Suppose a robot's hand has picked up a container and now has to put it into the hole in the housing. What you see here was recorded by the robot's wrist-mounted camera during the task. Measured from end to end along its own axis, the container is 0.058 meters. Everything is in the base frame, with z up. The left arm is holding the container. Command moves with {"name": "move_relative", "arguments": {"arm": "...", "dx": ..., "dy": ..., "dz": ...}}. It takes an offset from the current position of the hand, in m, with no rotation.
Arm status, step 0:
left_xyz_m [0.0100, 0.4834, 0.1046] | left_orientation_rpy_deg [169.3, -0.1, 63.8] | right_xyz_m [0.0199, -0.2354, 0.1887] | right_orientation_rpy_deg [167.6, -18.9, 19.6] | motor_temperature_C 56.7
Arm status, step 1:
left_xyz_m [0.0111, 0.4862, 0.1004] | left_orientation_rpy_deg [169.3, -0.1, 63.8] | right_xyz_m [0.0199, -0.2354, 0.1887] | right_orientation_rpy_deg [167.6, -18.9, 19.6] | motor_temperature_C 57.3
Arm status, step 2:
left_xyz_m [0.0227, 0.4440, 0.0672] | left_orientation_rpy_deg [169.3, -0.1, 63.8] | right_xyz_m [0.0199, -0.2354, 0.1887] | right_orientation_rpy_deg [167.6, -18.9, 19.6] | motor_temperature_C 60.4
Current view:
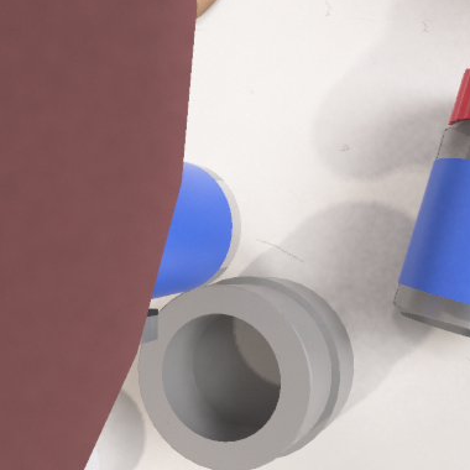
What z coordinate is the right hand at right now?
0.1887

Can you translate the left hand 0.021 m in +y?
{"name": "move_relative", "arguments": {"arm": "left", "dx": 0.0000, "dy": 0.0210, "dz": 0.0000}}
